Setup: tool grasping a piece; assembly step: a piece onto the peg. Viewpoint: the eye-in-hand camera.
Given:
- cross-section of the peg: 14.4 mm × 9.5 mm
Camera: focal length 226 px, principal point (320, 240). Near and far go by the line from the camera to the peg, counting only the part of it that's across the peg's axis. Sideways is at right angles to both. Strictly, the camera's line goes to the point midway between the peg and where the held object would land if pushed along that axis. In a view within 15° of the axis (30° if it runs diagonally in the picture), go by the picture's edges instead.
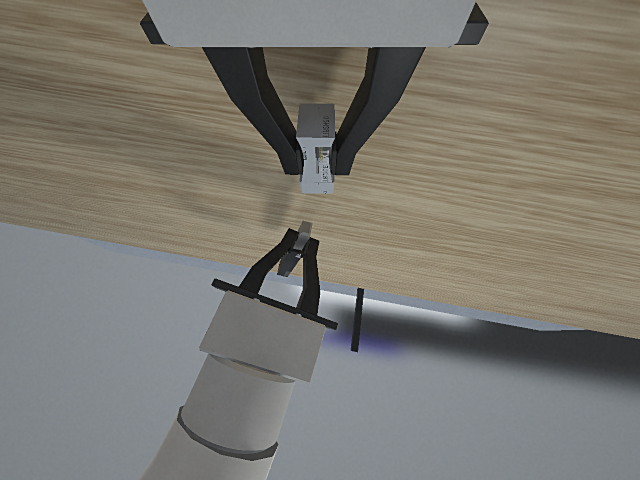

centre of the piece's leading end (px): (317, 177)
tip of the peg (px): (306, 227)
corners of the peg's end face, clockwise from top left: (304, 221), (310, 223), (308, 233), (303, 231)
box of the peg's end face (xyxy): [303, 221, 310, 233]
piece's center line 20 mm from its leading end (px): (317, 154)
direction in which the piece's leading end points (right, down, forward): [0.01, 0.44, 0.90]
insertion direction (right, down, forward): [-0.29, 0.38, 0.88]
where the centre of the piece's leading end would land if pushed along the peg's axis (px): (298, 221)
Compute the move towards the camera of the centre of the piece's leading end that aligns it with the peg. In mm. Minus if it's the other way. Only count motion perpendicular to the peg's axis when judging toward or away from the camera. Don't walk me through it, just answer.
1
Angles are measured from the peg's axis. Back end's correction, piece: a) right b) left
a
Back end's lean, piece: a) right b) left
b
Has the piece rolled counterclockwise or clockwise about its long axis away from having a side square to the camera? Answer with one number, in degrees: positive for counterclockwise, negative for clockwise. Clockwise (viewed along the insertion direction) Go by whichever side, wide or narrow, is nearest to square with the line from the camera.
-3
